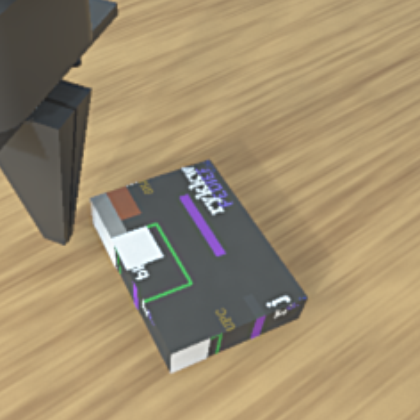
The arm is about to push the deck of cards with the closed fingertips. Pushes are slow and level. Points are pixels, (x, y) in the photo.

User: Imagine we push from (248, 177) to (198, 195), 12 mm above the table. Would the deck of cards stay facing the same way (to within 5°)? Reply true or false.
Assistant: false

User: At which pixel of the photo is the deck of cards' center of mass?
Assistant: (191, 256)

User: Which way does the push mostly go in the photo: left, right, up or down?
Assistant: left
